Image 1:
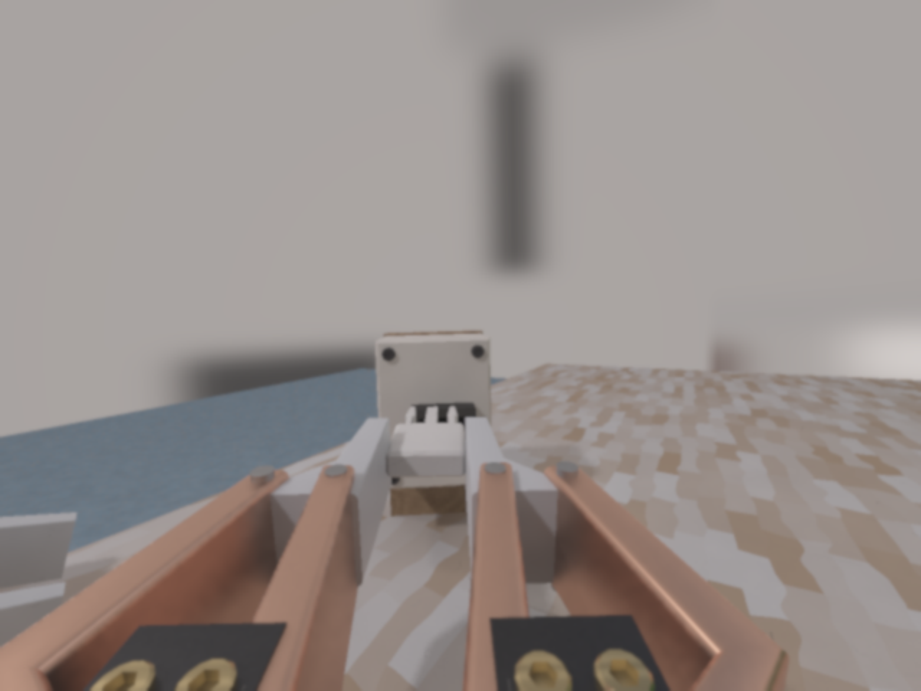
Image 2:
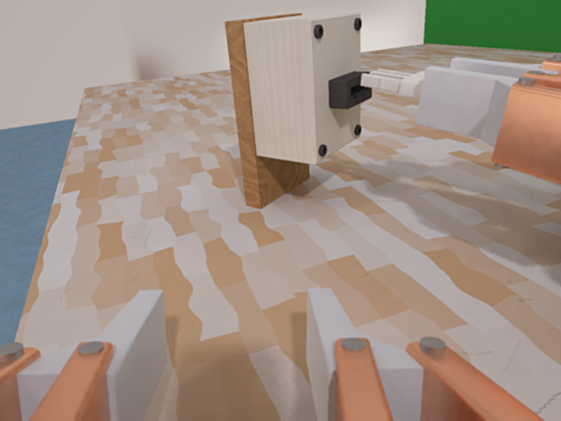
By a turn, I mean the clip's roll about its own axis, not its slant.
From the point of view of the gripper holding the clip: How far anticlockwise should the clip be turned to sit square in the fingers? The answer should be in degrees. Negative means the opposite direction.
0
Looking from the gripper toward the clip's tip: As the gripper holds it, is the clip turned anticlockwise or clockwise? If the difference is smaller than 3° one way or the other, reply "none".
none
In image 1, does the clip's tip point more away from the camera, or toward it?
away
